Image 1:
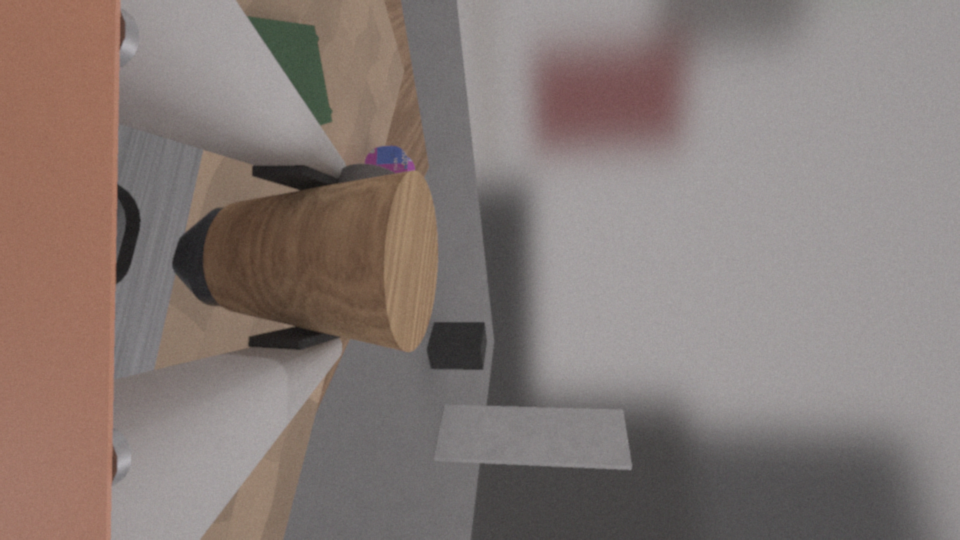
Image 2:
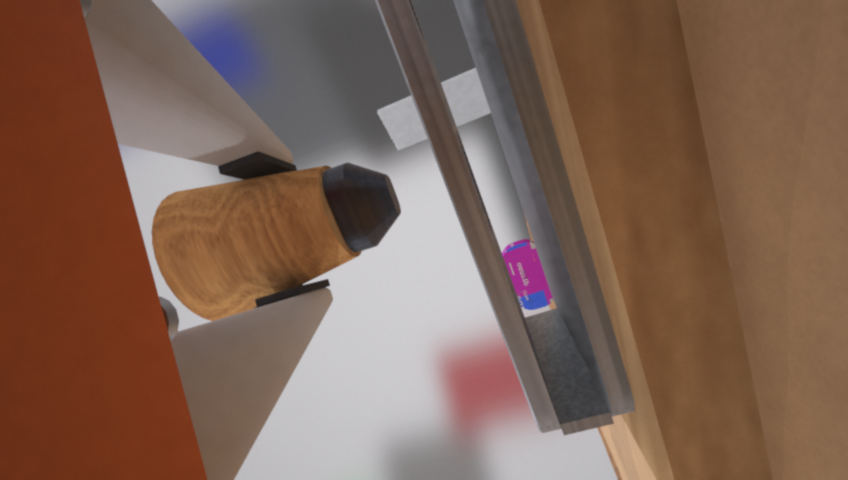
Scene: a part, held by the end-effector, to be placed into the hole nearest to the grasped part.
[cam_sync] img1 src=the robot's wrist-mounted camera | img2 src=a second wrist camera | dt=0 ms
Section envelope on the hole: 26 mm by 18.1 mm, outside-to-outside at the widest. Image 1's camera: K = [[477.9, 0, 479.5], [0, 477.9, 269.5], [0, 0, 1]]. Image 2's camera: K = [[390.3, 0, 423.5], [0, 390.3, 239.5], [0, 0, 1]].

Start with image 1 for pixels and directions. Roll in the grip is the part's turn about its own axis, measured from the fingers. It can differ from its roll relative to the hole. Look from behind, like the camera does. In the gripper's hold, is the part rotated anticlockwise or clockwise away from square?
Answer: It's rotated clockwise by 20 degrees.
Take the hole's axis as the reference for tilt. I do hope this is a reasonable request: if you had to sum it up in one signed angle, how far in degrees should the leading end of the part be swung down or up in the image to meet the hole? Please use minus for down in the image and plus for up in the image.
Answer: -2°
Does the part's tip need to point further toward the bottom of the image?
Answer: Yes
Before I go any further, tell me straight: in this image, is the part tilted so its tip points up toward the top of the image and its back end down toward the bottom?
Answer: Yes
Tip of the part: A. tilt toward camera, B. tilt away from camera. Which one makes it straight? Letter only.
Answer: A
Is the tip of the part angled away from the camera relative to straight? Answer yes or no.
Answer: yes
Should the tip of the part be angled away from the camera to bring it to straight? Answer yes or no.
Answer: no
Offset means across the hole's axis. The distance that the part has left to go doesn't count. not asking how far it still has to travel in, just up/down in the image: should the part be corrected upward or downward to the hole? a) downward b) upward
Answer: b
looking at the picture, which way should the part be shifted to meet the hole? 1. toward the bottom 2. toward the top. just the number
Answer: 2
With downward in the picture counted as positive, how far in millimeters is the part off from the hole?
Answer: +6 mm
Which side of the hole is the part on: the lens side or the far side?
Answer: the far side
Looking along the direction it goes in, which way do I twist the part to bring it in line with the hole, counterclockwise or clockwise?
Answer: Twist it 3° counterclockwise.
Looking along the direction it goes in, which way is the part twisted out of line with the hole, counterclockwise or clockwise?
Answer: It's twisted 3° clockwise out of line.
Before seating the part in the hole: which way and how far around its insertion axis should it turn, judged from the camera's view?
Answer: counterclockwise 3°
